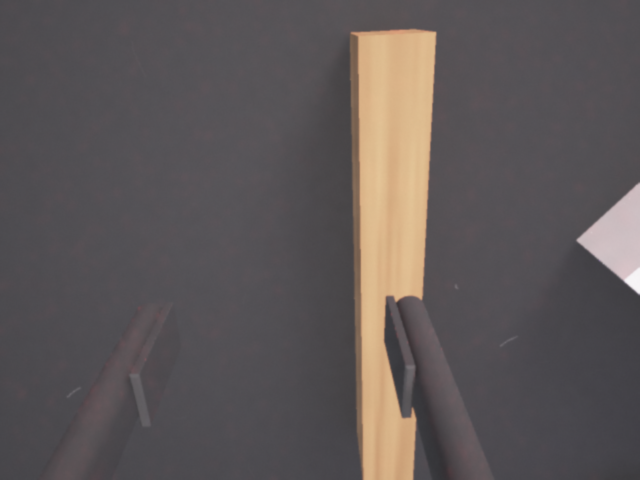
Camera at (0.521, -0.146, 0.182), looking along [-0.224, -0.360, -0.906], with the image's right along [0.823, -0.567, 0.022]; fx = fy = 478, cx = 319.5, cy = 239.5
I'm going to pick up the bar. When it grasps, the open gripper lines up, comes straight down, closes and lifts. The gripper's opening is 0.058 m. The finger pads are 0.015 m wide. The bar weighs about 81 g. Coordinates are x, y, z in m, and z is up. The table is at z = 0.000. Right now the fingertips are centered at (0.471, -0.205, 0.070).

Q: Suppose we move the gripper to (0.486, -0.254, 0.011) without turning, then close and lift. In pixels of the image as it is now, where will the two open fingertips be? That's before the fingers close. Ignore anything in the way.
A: (318, 302) and (455, 298)

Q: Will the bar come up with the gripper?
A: Yes.

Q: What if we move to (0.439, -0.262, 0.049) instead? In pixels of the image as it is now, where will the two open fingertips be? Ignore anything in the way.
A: (228, 434) and (381, 429)

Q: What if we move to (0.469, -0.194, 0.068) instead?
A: (148, 296) and (358, 289)

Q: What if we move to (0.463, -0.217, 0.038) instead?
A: (207, 305) and (371, 300)
